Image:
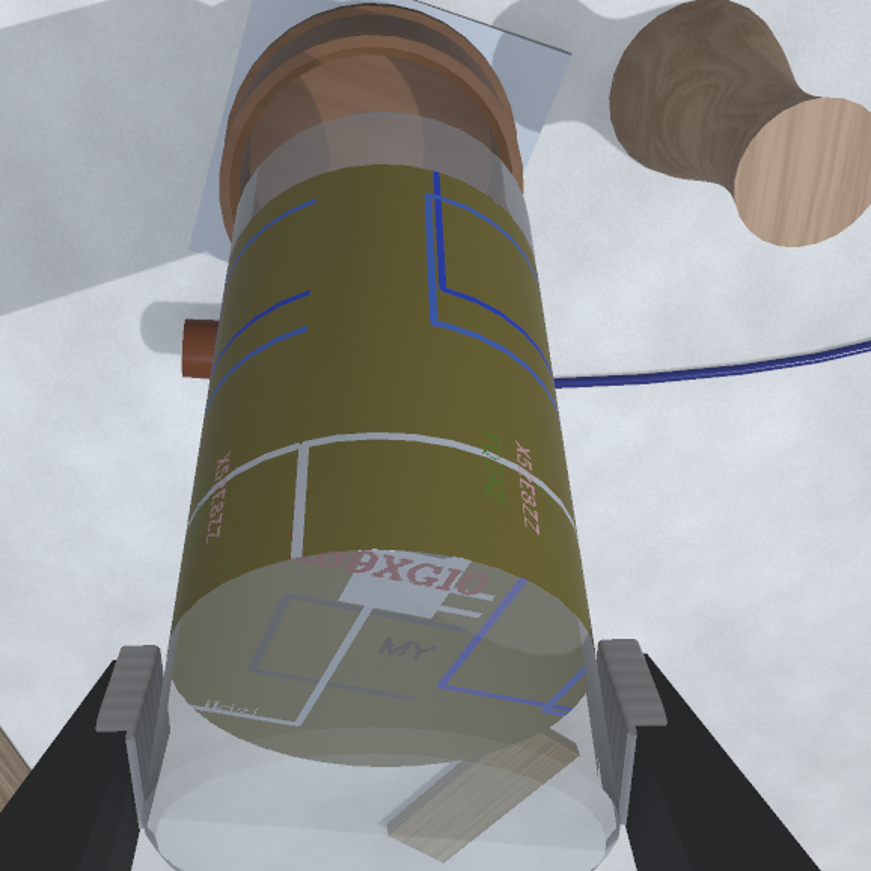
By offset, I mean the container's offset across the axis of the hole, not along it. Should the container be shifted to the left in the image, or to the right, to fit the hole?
It should be shifted to the left.

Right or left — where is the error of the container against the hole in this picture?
Right

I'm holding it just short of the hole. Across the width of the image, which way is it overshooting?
To the right.

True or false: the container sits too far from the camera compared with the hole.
False

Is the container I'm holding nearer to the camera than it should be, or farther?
It's nearer than it should be.

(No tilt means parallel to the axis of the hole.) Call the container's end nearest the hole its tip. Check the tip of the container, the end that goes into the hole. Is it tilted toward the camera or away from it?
Toward the camera
